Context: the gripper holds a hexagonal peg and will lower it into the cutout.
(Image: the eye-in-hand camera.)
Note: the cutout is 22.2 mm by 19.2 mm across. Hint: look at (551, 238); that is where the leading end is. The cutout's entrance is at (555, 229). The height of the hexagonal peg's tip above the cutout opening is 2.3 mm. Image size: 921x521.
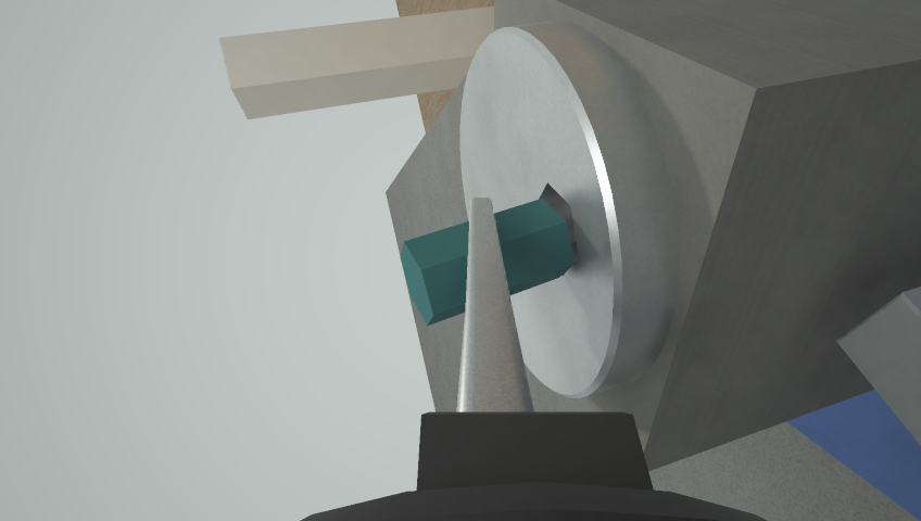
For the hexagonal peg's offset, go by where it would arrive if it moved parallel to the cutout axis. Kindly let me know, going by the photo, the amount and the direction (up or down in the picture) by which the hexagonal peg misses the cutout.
Down, 1.8 mm
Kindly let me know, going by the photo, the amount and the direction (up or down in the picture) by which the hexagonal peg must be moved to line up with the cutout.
Up, 1.8 mm
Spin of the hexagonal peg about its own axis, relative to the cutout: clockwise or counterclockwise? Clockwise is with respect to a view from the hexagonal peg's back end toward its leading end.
Clockwise
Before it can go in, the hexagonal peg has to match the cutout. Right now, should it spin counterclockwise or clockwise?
counterclockwise
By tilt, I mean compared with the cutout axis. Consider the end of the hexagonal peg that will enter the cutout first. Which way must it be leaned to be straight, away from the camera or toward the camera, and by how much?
Toward the camera, 3°
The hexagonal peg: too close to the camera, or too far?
Too close
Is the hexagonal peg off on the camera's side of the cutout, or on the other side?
the camera's side
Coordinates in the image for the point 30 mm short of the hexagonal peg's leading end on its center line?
(429, 280)
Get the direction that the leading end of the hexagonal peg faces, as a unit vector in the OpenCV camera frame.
[0.91, -0.30, 0.29]
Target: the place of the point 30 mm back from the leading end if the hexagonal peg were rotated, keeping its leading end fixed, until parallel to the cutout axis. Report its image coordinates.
(424, 268)
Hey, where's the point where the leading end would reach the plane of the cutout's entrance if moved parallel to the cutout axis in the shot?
(560, 236)
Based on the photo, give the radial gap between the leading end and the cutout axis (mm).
2.5 mm
